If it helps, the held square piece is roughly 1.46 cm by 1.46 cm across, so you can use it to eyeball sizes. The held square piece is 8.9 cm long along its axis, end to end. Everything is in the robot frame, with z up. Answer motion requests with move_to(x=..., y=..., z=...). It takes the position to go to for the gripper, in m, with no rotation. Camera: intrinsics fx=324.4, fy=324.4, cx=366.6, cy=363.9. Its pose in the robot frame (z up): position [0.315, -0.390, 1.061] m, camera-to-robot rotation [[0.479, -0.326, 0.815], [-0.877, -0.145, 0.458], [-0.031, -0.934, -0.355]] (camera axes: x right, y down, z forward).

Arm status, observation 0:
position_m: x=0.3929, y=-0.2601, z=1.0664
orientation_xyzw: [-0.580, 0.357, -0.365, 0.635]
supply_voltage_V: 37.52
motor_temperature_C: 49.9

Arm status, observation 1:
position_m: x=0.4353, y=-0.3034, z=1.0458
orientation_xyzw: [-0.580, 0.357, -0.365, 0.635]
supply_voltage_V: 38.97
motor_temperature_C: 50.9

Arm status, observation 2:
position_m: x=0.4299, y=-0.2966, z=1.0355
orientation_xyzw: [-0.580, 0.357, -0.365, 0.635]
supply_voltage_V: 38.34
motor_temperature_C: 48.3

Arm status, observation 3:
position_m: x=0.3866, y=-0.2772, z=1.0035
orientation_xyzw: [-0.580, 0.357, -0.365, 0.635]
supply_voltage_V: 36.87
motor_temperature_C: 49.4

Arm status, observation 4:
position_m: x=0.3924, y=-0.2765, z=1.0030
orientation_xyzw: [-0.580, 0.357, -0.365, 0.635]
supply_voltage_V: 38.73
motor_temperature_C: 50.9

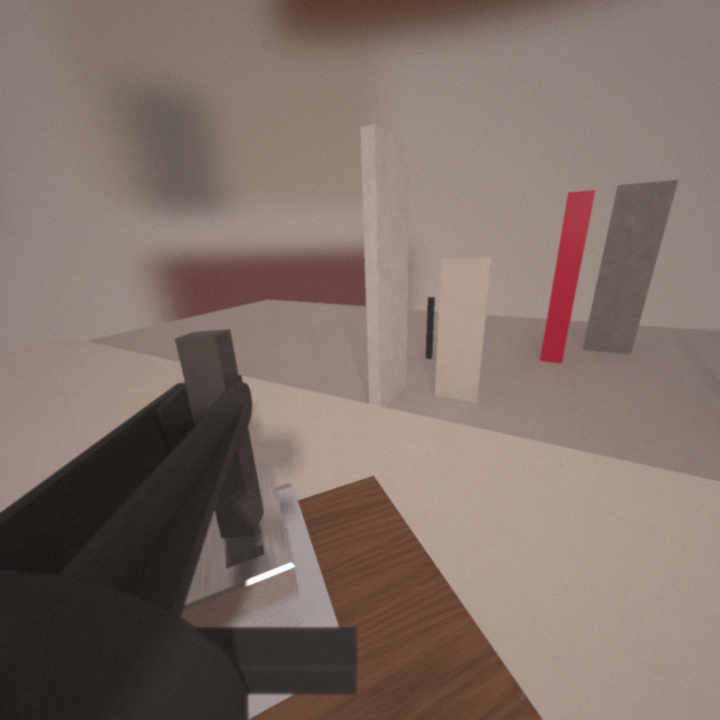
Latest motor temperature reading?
50.9 C
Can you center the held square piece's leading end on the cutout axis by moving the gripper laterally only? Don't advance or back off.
move_to(x=0.3911, y=-0.2754, z=1.0030)
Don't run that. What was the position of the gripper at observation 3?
x=0.3866, y=-0.2772, z=1.0035
